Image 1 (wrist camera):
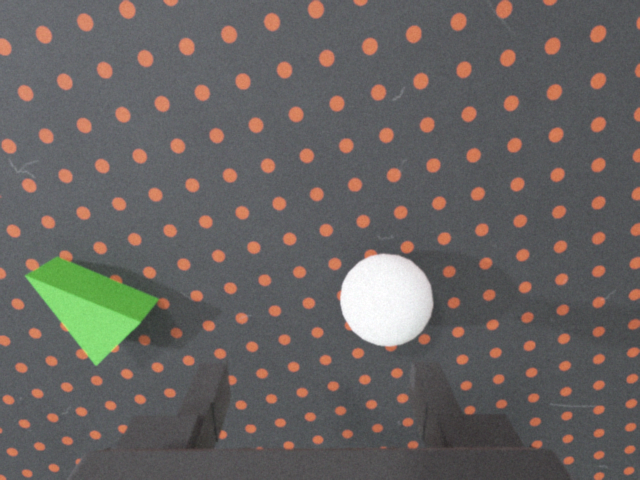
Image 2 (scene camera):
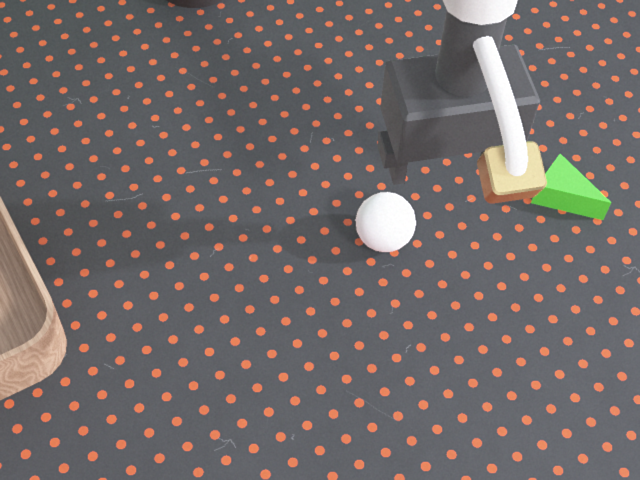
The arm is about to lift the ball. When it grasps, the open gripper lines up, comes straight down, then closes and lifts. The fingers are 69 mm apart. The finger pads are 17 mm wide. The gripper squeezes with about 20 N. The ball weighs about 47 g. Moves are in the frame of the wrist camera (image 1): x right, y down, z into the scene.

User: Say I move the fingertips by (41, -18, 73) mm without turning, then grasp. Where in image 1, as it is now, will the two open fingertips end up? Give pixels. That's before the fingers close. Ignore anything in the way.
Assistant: (330, 302) and (450, 301)

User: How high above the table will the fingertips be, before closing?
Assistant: 33 mm

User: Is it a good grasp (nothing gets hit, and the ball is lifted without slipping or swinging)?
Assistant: Yes
